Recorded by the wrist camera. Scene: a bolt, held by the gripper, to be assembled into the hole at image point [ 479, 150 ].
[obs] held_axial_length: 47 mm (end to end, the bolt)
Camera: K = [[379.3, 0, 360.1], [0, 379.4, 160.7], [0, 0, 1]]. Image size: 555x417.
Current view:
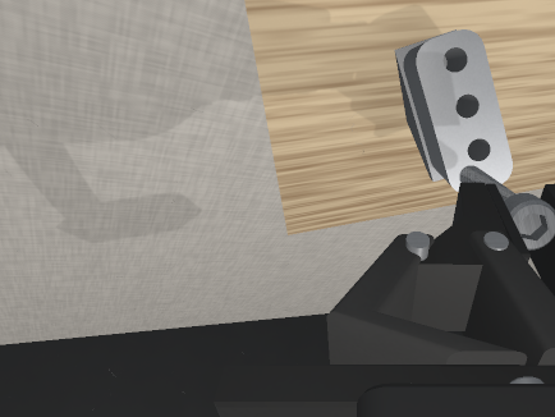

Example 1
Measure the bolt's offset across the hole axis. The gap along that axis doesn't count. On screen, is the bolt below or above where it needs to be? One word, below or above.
below
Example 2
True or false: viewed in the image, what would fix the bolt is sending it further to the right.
True
